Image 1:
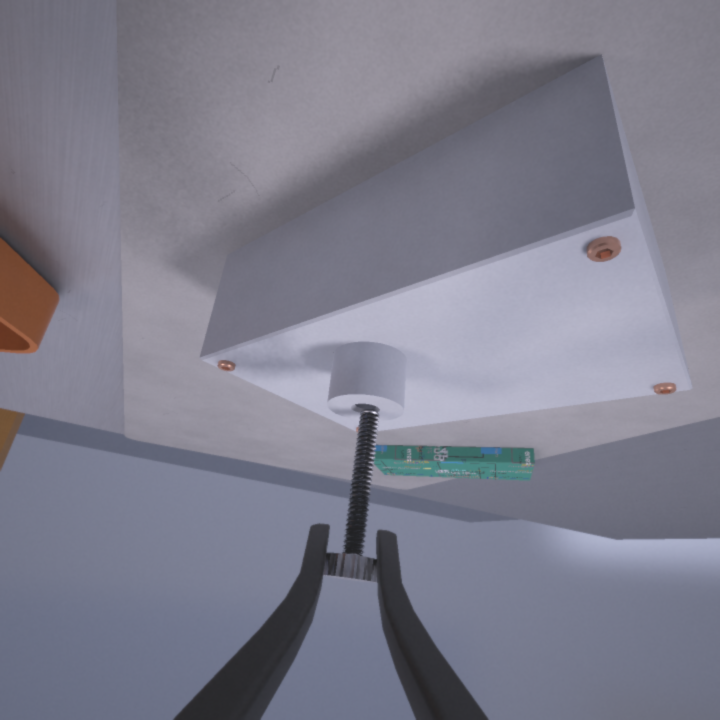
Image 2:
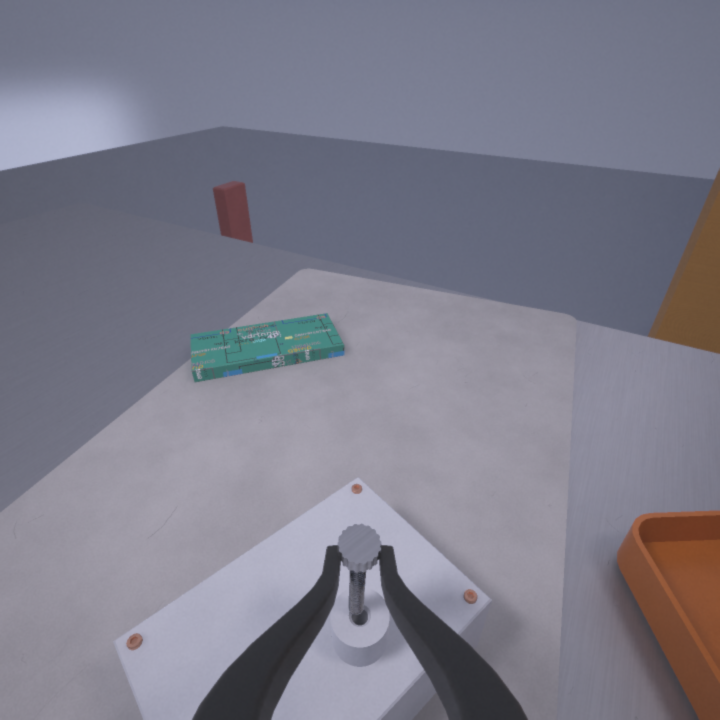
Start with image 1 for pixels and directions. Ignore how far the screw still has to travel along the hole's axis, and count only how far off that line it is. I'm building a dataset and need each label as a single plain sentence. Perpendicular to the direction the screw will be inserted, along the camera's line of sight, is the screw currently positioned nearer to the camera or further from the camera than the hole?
It is positioned further from the camera.
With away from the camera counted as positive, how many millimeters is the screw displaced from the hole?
2.4 mm
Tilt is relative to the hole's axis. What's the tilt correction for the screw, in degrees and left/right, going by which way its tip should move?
2° left
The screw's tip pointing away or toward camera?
away
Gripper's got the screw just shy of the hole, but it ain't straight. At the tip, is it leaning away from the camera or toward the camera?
Away
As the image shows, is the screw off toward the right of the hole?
Yes
